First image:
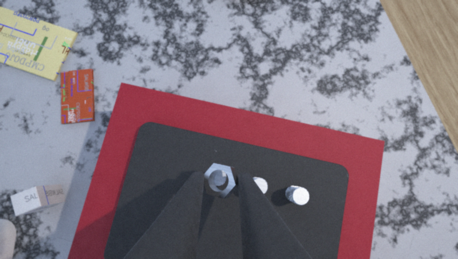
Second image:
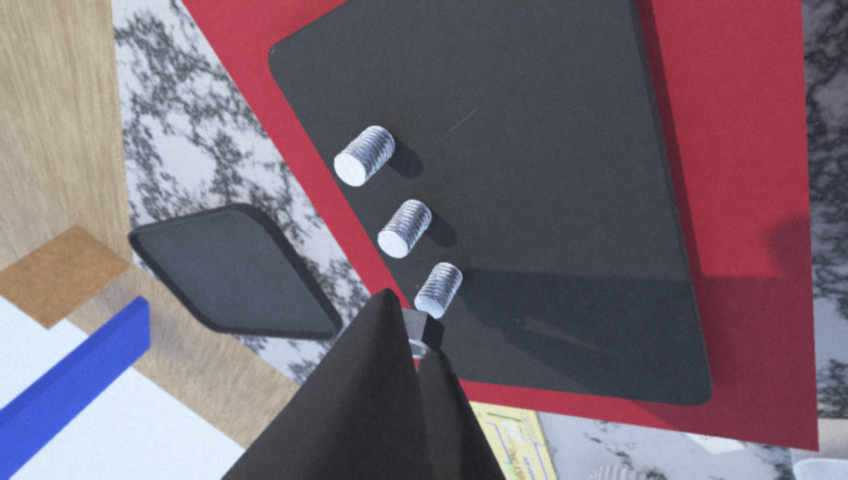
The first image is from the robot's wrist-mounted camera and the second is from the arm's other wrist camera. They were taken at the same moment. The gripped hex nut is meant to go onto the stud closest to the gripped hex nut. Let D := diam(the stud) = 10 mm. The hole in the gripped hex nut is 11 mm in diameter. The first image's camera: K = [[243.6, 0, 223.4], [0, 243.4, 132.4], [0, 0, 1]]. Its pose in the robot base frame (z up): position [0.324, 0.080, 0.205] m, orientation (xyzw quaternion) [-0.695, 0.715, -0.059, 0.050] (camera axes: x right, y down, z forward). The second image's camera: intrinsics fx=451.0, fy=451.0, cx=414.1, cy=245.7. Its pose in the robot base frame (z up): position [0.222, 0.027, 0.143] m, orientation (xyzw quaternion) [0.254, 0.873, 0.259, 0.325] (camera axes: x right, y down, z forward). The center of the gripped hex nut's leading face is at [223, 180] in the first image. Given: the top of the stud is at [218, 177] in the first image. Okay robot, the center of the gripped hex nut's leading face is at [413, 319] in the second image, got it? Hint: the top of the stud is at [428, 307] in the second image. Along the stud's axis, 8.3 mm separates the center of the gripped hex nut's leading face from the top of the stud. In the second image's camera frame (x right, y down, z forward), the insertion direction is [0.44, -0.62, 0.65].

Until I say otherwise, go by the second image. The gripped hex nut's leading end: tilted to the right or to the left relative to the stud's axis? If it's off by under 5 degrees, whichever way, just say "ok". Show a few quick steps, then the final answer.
Leading end at [413, 319]
10 mm back along its center line: [405, 352]
If it were straight, that would be at [397, 346]
The difference has a component of 10.0 px to the right
At about 3.67 px/mm, that's 10.0 / 3.67 = 2.7 mm
Its tail end leans asin(2.7 / 10) = 16° that way, so its leading end points to the left
=> Left
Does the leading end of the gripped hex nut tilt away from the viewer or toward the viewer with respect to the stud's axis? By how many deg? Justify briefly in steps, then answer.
If it were straight, the gripped hex nut would be seen about 57° from end-on
It's seen about 70° from end-on
Its tail end leans 70 - 57 = 13° away from the viewer, so its leading end points toward the viewer
=> Toward, 13 degrees
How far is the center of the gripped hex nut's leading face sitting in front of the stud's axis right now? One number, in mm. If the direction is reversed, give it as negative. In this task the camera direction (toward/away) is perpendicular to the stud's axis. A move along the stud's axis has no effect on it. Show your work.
Leading end at [413, 319], stud at [428, 307]
Gap along the axis ≈ 8.3 mm
Pushed straight on, it lands at [425, 299]
Its miss has a component of 5.7 px toward the viewer
Scale that way ≈ 1.95 px/mm
Offset = 5.7 / 1.95 = 2.9 mm
=> +2.9
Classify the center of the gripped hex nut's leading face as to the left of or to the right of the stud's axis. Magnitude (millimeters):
Left, 2.0 mm
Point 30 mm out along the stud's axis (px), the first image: [217, 179]
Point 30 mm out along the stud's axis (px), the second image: [380, 389]
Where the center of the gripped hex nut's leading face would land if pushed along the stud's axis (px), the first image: [223, 179]
